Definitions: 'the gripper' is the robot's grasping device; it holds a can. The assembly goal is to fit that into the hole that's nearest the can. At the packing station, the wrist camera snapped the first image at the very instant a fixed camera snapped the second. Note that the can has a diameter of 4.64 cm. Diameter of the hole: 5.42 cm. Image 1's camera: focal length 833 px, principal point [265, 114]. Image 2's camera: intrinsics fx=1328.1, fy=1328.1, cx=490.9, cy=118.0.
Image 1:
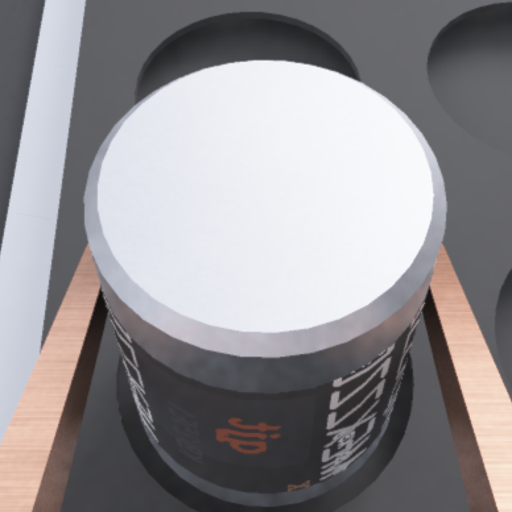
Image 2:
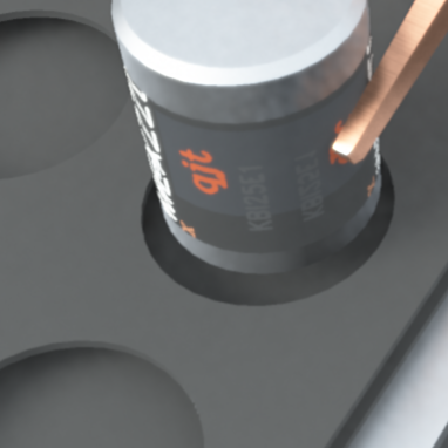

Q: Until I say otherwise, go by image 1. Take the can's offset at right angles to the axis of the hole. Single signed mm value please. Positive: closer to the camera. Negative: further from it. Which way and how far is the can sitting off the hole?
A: 1.8
